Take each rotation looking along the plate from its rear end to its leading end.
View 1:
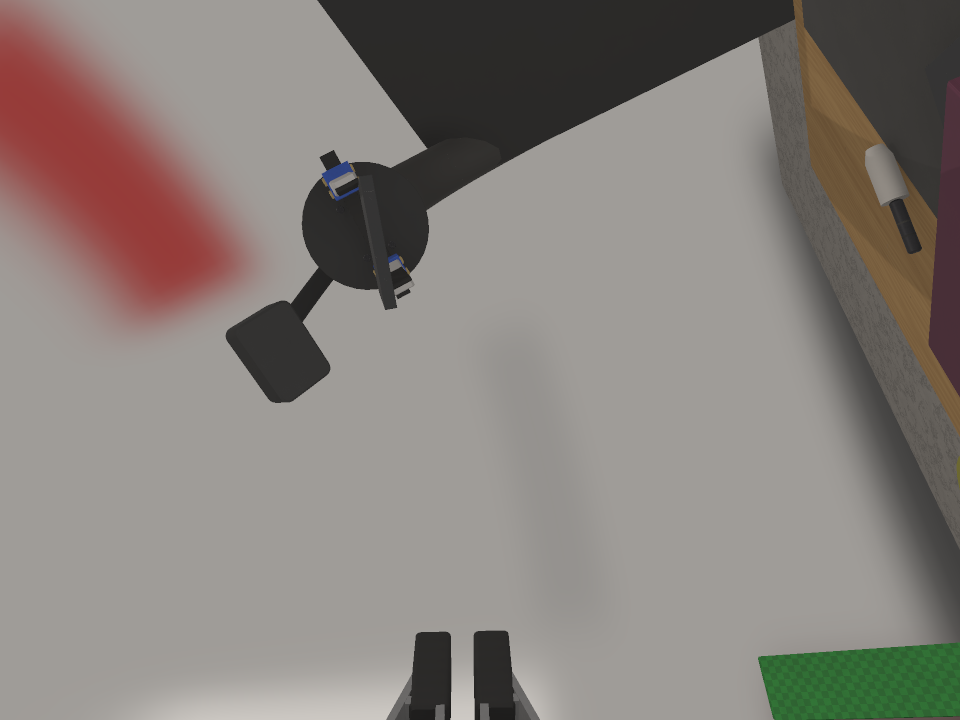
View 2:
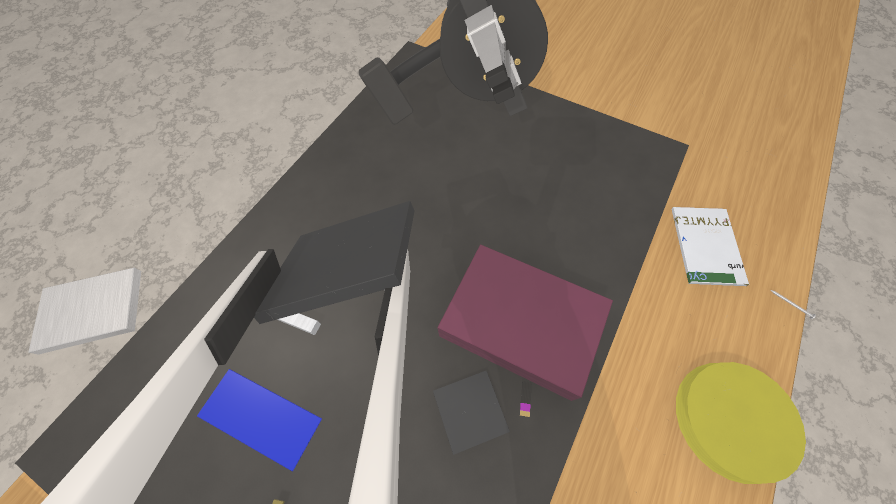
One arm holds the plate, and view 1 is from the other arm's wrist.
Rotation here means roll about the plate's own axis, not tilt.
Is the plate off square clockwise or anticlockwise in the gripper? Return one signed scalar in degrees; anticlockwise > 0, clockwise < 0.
+18.1
